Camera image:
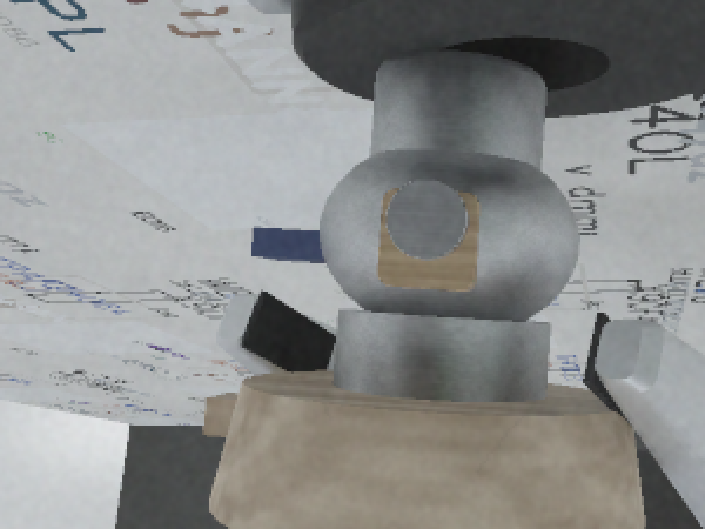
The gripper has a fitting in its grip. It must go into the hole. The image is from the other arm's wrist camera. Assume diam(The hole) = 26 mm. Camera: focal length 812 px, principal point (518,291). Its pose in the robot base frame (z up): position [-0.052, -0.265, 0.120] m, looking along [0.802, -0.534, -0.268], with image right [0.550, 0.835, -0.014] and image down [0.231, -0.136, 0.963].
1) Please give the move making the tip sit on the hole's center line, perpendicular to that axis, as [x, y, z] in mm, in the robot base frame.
[4.1, 6.4, -0.2]

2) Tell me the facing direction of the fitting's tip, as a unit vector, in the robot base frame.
[-0.17, 0.18, -0.97]

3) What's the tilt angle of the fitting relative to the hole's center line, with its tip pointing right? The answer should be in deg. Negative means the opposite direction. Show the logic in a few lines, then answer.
Tip at (462,76)
50 mm back along its center line: (437,435)
If it were straight, that would be at (467,436)
The difference has a component of 29.9 px left
At about 7.26 px/mm, that's 29.9 / 7.26 = 4.1 mm
Its rear end leans asin(4.1 / 50) = 5° that way, so its tip points right
Final answer: +5

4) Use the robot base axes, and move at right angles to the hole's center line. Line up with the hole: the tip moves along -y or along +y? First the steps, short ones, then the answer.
Move right ≈ 7.6 mm, along [0.57, 0.82, -0.04]
Move to the far side ≈ -0.3 mm, along [0.79, -0.56, -0.24]
y: 7.6 × 0.82 + -0.3 × -0.56 = 6.4 mm
Final answer: +y

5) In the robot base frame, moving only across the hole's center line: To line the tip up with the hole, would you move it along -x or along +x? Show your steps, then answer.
Move right ≈ 7.6 mm, along [0.57, 0.82, -0.04]
Move to the far side ≈ -0.3 mm, along [0.79, -0.56, -0.24]
x: 7.6 × 0.57 + -0.3 × 0.79 = 4.1 mm
Final answer: +x
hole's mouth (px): (516,68)
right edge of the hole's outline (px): (609,67)
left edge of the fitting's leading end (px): (381,70)
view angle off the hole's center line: 73°
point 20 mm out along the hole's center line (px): (518,211)
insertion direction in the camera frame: [-0.02, -1.00, 0.03]
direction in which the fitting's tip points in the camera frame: [0.07, -1.00, 0.02]
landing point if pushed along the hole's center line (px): (462,69)
